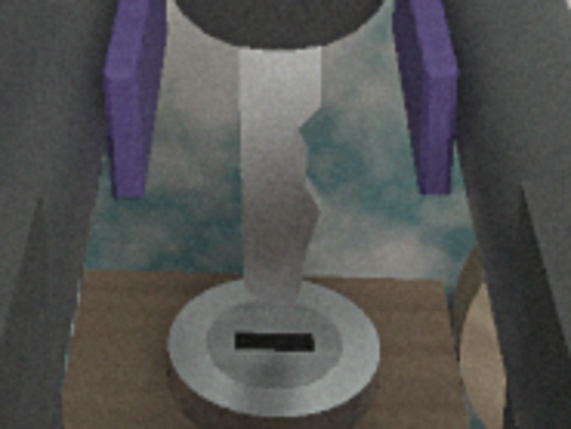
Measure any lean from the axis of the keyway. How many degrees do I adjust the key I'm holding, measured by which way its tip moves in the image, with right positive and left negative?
-3°
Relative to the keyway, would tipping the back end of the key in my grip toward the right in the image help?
Yes
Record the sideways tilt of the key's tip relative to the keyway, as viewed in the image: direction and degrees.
Right, 3°
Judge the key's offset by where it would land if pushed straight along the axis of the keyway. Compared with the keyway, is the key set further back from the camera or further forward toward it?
Further back
